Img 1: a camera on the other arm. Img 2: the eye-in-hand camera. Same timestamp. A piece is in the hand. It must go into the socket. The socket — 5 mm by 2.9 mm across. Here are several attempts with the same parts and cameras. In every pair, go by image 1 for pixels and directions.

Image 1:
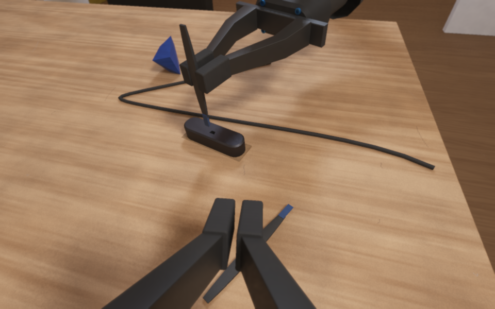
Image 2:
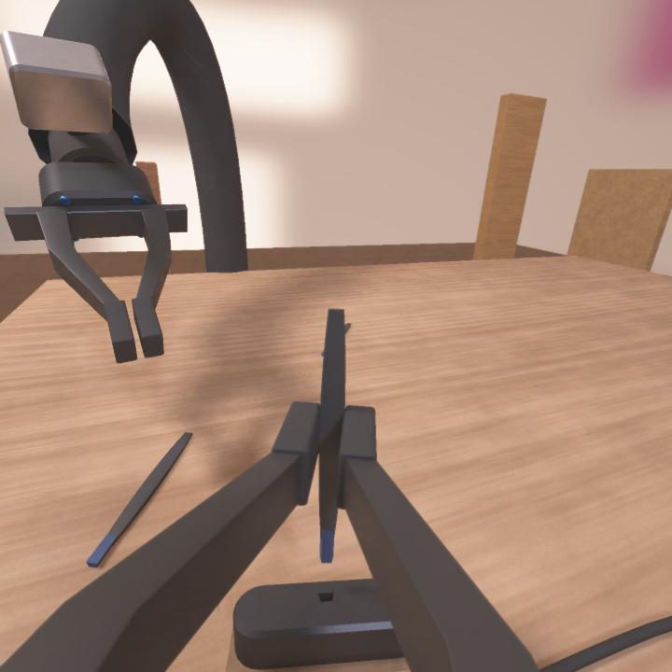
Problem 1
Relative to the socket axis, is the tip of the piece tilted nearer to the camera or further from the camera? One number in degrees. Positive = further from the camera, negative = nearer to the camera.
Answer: -0.4
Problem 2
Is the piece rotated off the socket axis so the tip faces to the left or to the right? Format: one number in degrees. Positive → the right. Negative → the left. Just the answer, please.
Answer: 0.5
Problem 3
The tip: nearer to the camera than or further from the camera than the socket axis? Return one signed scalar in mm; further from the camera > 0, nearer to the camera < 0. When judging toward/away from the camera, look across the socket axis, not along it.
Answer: -2.2
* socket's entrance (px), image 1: [212, 132]
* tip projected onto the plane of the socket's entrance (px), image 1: [210, 134]
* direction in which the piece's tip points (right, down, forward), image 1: [0.09, 0.65, 0.76]

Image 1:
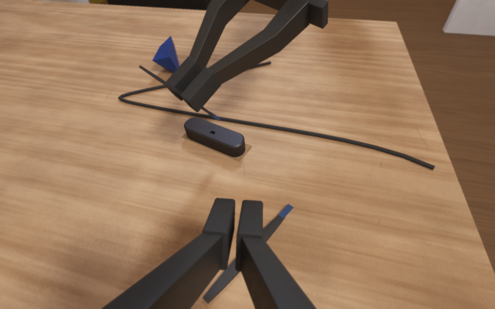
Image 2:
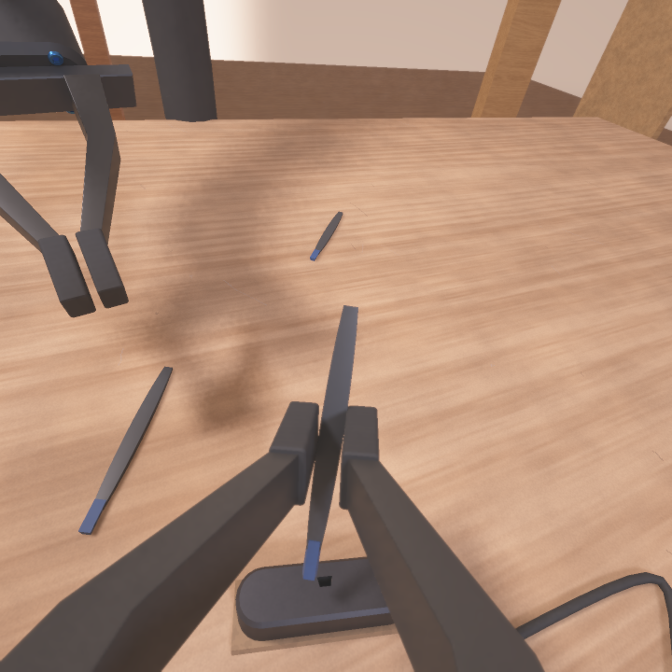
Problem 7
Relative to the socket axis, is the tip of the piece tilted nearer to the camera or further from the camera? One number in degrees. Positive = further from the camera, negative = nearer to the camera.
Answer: 18.4
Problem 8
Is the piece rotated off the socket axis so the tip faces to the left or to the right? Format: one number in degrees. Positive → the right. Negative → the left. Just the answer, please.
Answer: 26.8
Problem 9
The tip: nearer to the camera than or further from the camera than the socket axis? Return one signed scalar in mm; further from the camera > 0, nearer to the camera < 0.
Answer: -1.6
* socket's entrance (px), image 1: [212, 132]
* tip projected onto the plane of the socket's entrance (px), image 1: [221, 132]
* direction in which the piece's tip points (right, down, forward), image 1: [0.45, 0.24, 0.86]
